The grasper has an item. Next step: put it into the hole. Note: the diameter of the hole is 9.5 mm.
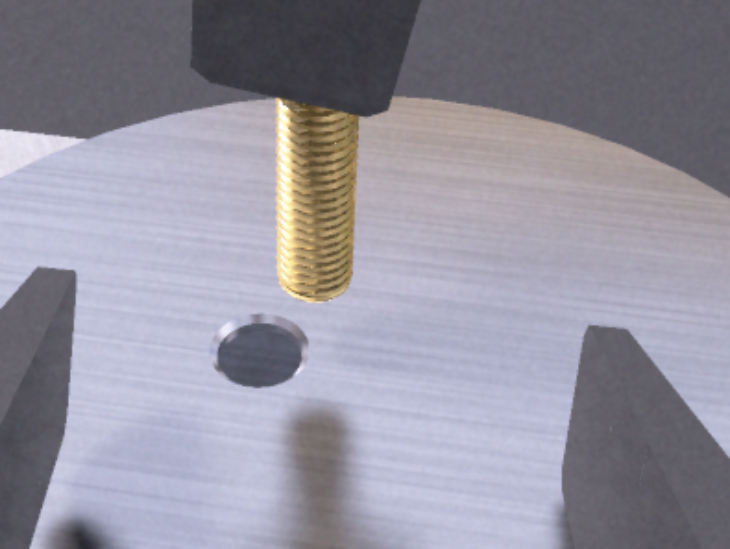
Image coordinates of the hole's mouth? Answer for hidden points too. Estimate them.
(259, 350)

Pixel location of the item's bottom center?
(314, 276)

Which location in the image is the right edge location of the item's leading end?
(351, 275)

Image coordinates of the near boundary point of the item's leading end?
(315, 303)

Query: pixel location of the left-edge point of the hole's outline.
(216, 351)

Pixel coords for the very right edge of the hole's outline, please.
(302, 348)

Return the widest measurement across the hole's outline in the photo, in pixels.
86 px

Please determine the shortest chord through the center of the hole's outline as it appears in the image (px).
63 px

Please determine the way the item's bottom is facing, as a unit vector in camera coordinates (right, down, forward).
[0.00, 0.71, 0.70]

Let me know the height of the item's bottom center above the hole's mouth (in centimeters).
1.23 cm

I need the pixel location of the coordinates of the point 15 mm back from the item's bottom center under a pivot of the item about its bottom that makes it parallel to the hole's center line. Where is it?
(312, 169)

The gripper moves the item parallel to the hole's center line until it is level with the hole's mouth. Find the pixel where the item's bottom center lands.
(316, 355)

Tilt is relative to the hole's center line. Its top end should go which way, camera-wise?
Away from the camera.

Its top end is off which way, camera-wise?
Toward the camera.

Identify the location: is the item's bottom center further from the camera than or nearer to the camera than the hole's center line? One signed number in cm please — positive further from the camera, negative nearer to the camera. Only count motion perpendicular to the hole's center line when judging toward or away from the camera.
-0.11

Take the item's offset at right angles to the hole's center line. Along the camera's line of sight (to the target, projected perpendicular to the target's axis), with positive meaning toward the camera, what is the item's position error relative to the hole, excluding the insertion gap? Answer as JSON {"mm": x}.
{"mm": 1.1}

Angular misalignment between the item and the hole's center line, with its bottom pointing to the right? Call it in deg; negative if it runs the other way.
-1.5

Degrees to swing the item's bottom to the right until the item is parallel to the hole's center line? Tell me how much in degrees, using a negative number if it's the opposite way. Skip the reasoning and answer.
1.5

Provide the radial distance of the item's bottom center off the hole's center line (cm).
0.62 cm
